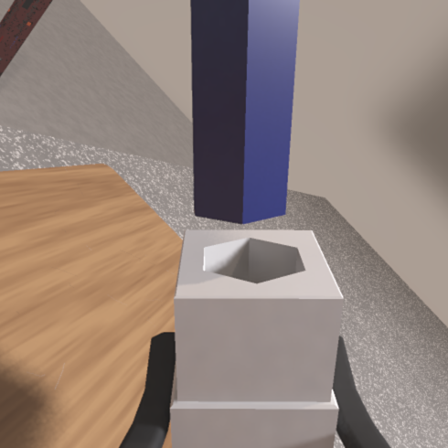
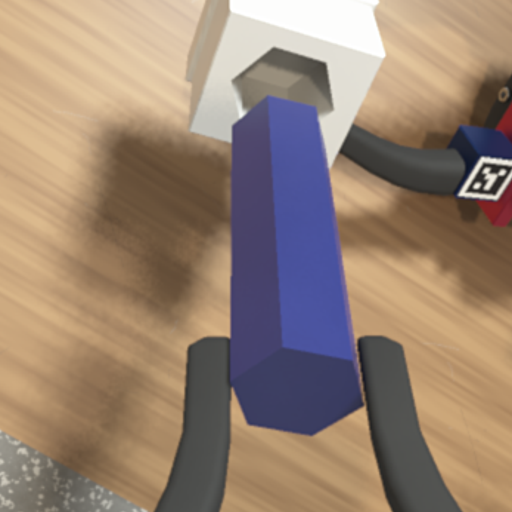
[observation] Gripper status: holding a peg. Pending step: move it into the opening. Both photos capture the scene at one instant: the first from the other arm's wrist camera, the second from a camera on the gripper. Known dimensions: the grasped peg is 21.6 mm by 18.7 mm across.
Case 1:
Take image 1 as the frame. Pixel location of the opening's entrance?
(252, 258)
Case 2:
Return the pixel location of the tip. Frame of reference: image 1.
(237, 206)
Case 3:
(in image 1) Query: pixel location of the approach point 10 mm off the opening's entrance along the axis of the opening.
(254, 215)
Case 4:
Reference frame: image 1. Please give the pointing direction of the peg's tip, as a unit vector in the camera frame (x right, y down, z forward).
[0.00, 0.90, 0.44]
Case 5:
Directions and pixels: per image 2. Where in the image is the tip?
(279, 136)
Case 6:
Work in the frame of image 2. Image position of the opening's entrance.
(283, 95)
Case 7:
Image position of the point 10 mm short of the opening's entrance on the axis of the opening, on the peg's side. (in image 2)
(285, 118)
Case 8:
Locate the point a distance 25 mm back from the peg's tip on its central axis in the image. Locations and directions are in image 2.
(284, 207)
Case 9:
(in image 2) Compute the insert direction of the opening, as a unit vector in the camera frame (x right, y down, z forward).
[0.01, -0.62, 0.78]
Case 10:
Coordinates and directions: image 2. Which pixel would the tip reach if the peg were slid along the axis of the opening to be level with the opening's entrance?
(276, 108)
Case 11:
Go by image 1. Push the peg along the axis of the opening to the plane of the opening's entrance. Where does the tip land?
(236, 257)
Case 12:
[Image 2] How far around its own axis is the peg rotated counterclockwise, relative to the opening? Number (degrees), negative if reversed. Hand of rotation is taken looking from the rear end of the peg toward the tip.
2.9
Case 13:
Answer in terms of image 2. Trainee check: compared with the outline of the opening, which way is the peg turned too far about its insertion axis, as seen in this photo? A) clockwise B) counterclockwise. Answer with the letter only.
B
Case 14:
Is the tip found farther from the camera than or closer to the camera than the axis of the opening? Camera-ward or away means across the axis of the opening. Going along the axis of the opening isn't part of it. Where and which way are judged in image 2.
farther
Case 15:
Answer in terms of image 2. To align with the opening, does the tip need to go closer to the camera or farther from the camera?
closer
